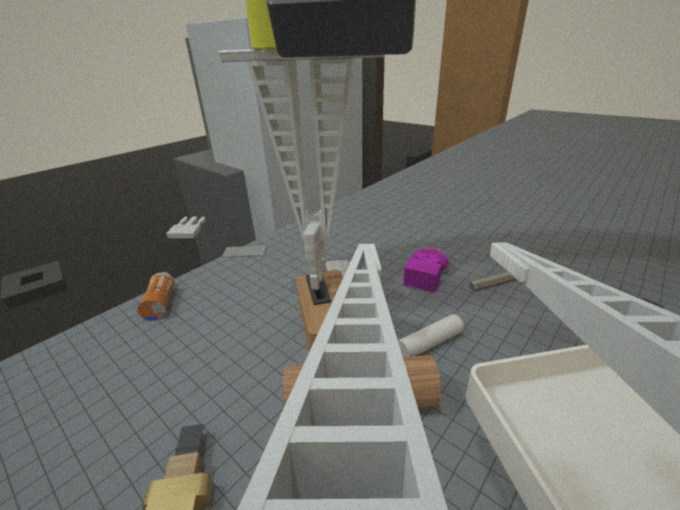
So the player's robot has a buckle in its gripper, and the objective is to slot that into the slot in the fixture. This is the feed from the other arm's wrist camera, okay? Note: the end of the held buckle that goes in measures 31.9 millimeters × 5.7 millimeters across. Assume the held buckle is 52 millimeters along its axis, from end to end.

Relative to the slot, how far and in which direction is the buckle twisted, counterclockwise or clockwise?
It's twisted 24° clockwise.

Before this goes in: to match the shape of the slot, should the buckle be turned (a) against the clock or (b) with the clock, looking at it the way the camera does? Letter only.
a

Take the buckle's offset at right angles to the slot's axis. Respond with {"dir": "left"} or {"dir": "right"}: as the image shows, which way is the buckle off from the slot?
{"dir": "right"}

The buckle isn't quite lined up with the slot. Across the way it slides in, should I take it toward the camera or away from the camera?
toward
